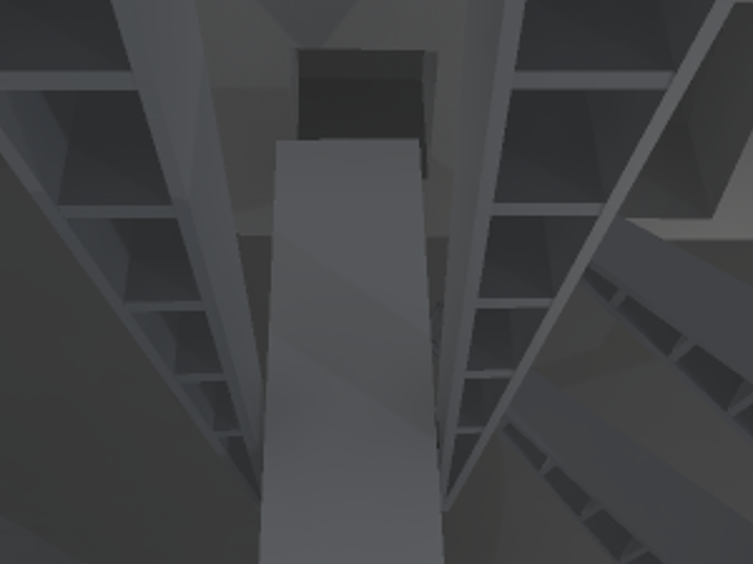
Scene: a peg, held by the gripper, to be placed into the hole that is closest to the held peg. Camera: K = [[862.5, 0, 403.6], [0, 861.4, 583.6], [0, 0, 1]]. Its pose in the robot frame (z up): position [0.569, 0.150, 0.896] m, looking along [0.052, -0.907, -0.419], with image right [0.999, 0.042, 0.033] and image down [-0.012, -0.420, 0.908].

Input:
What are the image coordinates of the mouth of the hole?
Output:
(362, 118)
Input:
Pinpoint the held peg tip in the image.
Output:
(350, 193)
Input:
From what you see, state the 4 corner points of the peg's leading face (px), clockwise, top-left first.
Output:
(284, 141), (412, 140), (408, 240), (296, 240)
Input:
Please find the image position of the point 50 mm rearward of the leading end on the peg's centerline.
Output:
(352, 405)
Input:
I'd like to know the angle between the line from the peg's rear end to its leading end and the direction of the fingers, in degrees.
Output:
90°
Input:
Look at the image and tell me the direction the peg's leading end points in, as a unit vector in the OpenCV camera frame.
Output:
[-0.03, -0.91, 0.42]
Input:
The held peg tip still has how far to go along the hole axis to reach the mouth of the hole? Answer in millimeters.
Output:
21 mm
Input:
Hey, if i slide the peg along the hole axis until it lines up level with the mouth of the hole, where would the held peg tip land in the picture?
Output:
(349, 121)
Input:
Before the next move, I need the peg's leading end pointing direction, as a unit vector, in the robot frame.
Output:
[0.00, 0.00, -1.00]
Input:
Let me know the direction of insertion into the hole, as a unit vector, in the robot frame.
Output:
[0.00, 0.00, -1.00]
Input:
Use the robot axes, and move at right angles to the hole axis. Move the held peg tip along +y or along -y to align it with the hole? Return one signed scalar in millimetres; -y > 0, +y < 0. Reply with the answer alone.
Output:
-1
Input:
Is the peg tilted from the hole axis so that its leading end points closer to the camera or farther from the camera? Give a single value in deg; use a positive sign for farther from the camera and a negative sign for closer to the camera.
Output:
0
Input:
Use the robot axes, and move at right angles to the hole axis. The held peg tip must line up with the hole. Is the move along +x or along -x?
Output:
+x
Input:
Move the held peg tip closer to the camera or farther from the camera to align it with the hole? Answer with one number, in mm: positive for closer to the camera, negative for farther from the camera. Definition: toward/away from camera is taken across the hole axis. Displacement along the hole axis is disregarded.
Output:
1
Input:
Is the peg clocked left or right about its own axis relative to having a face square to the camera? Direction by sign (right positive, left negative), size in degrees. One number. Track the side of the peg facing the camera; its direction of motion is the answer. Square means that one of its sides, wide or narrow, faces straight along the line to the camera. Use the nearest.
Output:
-2
